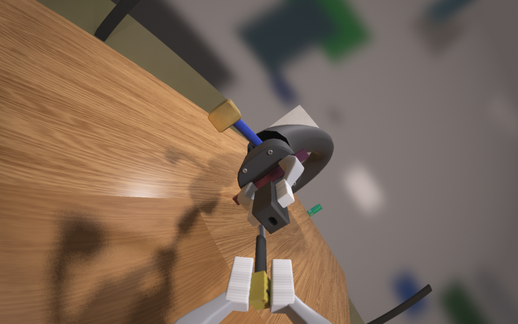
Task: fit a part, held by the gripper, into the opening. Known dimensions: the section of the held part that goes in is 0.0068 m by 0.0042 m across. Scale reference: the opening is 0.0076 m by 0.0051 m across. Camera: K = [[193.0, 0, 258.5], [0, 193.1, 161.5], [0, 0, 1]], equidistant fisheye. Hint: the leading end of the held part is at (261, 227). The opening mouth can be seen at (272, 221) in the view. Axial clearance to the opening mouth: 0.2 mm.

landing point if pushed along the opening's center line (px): (261, 227)
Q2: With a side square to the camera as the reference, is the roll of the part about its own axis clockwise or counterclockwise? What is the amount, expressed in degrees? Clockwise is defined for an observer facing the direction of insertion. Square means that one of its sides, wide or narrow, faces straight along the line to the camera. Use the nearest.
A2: Unclear from this view: probably between 0° and 29° counterclockwise. I'd look again from closer, or from another side.
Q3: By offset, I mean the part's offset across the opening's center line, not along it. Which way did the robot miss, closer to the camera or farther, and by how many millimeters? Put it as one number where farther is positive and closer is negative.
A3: +5.5 mm
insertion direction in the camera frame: [0.04, -0.27, 0.96]
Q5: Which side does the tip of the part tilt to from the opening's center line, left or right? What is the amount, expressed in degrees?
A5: 1° left
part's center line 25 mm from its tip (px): (261, 251)
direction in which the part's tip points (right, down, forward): [0.02, -0.26, 0.96]
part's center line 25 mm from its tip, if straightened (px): (260, 251)
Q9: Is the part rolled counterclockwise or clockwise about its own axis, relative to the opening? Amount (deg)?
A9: Unclear from this view: probably between 40° clockwise and 11° clockwise. I'd look again from closer, or from another side.
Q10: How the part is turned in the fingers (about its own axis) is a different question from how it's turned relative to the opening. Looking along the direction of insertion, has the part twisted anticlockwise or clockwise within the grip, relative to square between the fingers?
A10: anticlockwise
